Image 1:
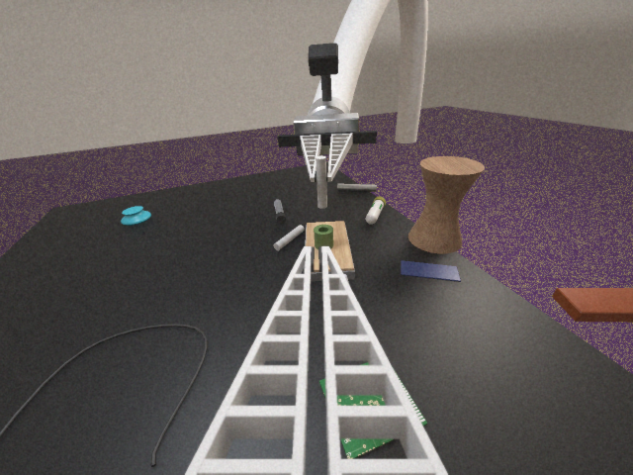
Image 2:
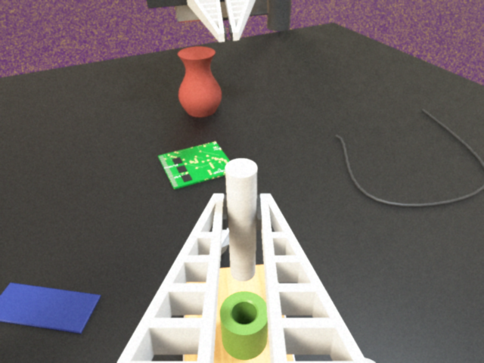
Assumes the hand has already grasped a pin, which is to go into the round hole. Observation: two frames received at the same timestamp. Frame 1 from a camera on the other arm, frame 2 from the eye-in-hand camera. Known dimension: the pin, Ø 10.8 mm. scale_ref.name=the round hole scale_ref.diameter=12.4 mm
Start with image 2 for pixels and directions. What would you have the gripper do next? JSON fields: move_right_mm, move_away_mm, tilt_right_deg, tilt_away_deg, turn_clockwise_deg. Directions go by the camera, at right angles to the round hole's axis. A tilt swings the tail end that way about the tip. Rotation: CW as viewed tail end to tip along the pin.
{"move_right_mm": 0.3, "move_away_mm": -0.1, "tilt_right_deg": 0, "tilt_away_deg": 0, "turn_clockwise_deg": 0}
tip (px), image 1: [322, 206]
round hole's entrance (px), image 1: [323, 229]
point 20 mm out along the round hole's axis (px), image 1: [322, 214]
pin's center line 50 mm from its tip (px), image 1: [321, 163]
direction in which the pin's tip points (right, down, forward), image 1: [0.05, 0.84, 0.54]
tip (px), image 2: [243, 271]
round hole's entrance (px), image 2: [244, 311]
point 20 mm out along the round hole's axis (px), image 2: [243, 286]
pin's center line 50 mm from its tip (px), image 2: [241, 181]
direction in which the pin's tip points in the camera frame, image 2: [0.01, 0.78, 0.62]
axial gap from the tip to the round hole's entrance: 31 mm
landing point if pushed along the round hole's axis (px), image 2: [243, 311]
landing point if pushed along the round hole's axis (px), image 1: [323, 229]
